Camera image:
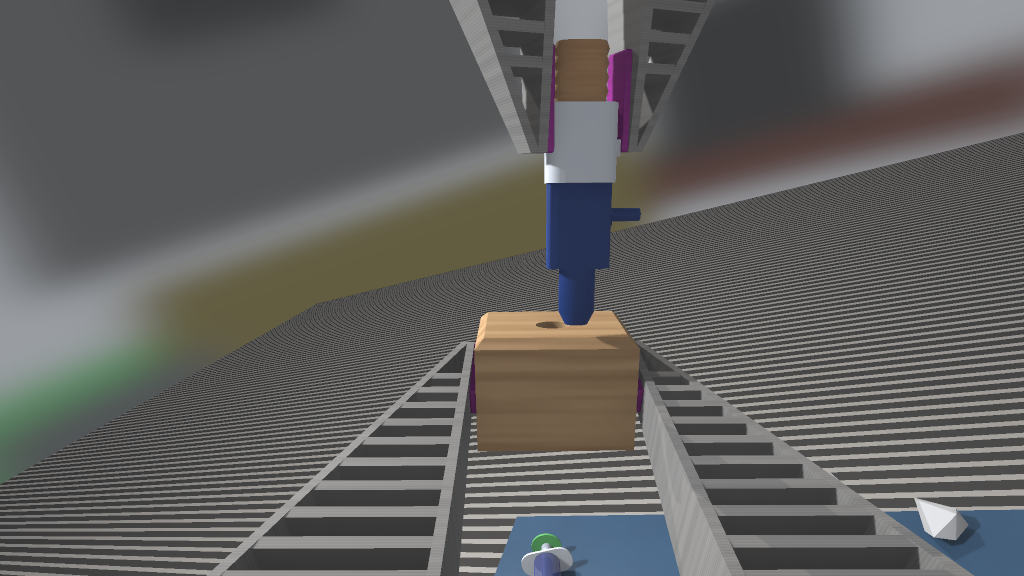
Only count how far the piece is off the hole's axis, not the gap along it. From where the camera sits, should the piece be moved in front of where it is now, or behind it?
behind

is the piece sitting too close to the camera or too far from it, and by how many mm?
too close to the camera, 9.4 mm

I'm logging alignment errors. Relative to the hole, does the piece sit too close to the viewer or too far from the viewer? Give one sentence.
It sits too close to the viewer.

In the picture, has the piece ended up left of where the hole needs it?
No

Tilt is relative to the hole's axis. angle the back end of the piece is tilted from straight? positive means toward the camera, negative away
-3°

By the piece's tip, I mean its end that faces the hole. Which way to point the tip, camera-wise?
Away from the camera.
